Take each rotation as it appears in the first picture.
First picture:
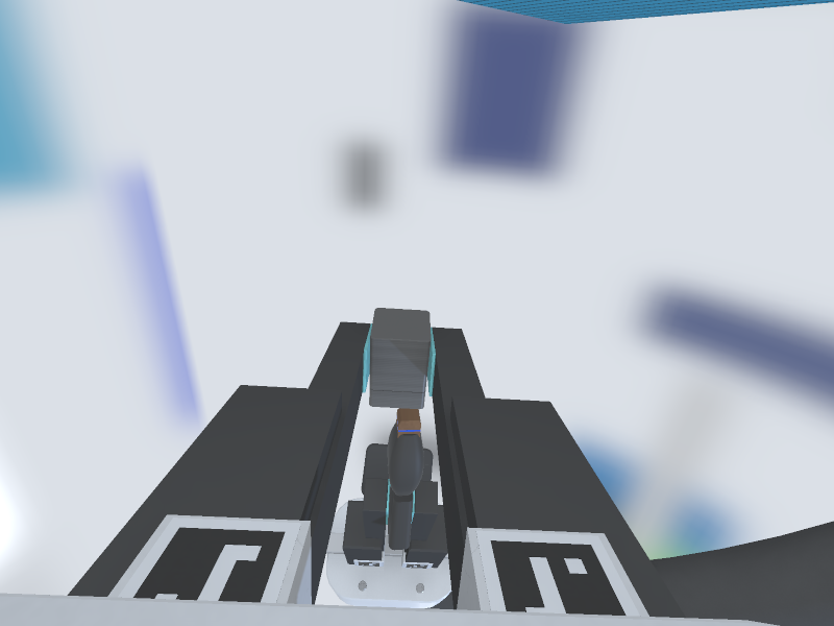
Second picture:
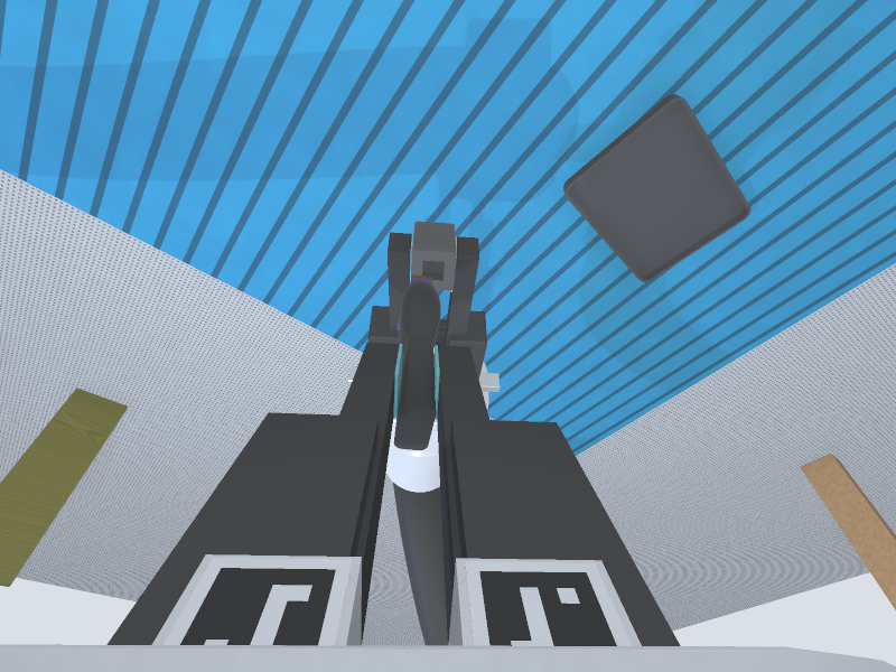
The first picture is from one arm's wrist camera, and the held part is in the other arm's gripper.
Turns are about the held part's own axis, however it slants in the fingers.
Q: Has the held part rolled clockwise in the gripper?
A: no
